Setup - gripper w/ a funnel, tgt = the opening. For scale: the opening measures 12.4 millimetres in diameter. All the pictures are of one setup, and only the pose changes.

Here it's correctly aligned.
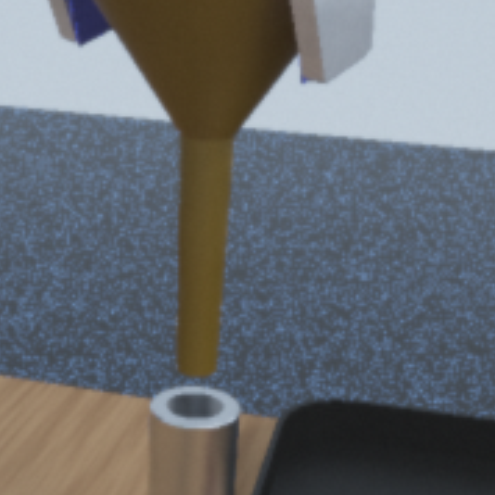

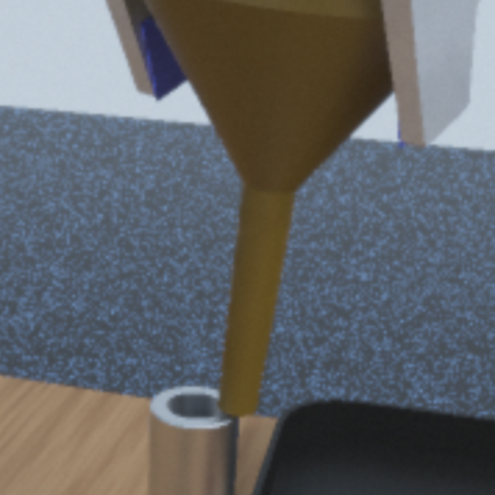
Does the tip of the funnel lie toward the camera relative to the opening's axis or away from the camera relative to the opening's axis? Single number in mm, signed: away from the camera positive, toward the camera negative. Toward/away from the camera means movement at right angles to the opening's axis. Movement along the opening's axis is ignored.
-1.4
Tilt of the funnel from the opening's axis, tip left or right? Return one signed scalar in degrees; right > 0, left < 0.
-4.1

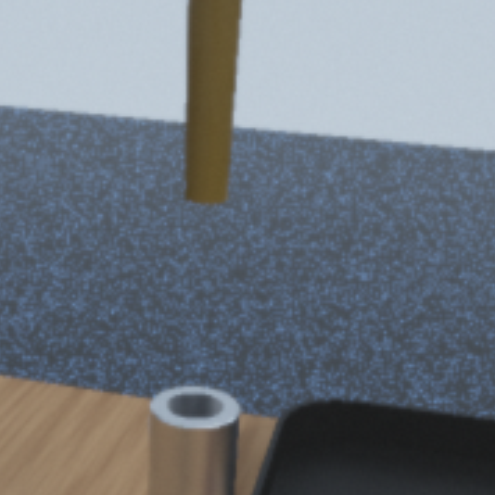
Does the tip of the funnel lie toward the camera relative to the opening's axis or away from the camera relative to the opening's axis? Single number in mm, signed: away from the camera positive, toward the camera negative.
0.3
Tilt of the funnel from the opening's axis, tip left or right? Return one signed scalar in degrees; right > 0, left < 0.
0.0

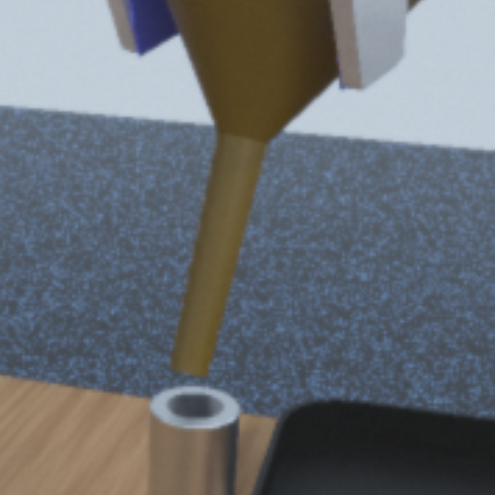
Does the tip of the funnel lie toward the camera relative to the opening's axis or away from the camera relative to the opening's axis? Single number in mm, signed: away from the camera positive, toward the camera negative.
1.3
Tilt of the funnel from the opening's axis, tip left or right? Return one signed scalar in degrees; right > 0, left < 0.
-10.5

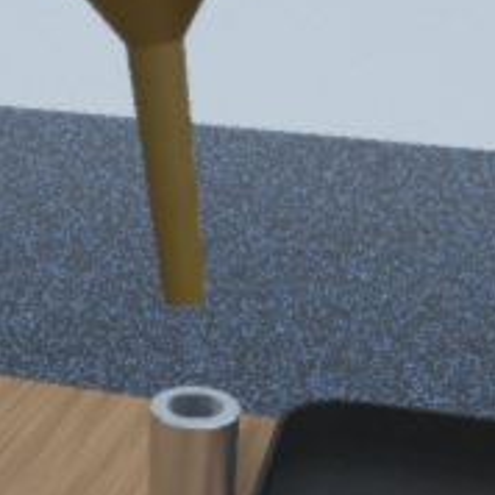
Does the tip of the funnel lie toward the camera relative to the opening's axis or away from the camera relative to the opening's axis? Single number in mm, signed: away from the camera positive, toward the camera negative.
-7.3
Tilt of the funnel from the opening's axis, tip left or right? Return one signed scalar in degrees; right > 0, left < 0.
8.2

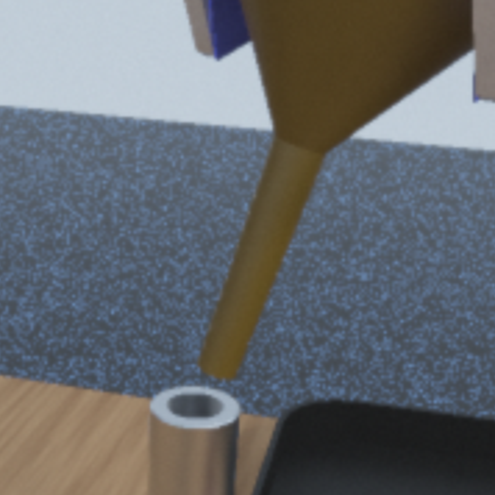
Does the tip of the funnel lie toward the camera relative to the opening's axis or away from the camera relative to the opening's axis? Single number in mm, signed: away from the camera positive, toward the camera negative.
-2.8
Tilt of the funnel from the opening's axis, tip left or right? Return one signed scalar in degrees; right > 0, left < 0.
-16.2

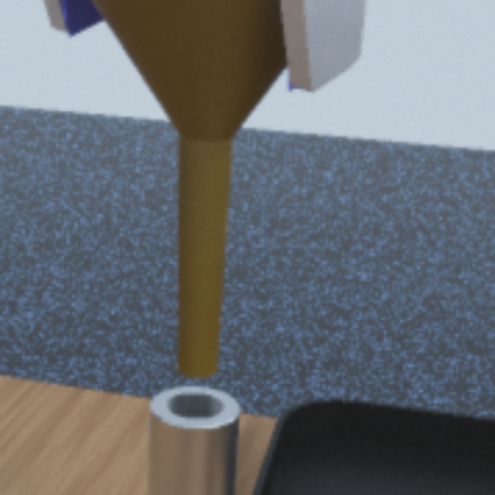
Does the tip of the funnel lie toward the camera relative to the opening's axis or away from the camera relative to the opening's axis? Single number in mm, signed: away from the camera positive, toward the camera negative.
-0.3
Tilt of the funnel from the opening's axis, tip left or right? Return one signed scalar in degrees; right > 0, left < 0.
0.3

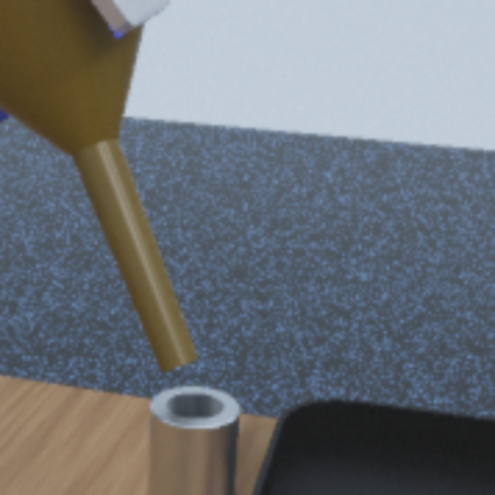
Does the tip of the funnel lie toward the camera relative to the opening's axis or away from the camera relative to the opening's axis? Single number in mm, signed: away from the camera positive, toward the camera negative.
4.2
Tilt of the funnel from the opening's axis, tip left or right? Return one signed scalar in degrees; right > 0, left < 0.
23.6
